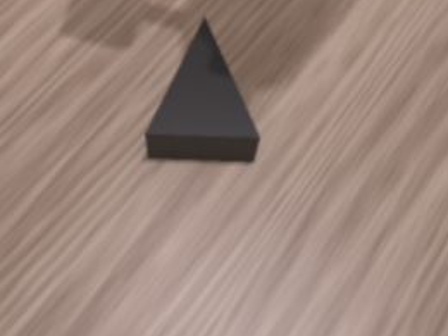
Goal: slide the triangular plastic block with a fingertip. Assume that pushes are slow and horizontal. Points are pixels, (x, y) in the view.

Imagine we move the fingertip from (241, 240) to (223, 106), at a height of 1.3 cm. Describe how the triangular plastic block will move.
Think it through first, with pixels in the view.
In the view, it goes mostly up.
The center of mass is at (202, 106).
The push's line passes right of the center of mass.
Pushing up, right of the center of mass, turns it counterclockwise.
Answer: It slides, and turns counterclockwise by about 60° (seen from above).
